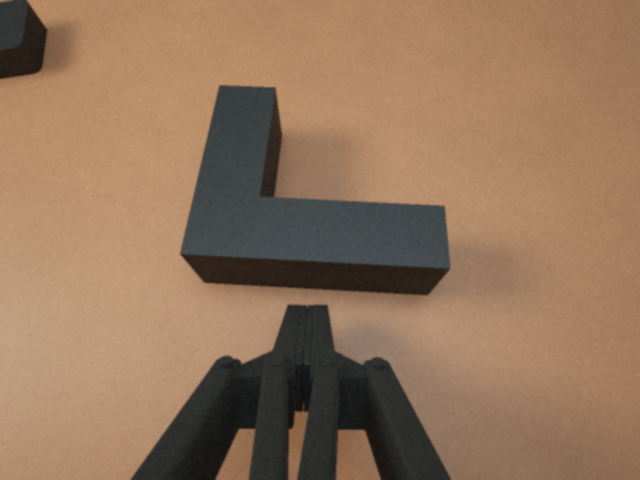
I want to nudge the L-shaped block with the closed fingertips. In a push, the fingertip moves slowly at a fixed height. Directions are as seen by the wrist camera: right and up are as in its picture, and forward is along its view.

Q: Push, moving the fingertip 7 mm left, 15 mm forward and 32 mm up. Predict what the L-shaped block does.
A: It slides along with almost no turn.

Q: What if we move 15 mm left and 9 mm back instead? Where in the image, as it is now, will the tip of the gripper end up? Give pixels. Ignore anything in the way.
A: (267, 330)
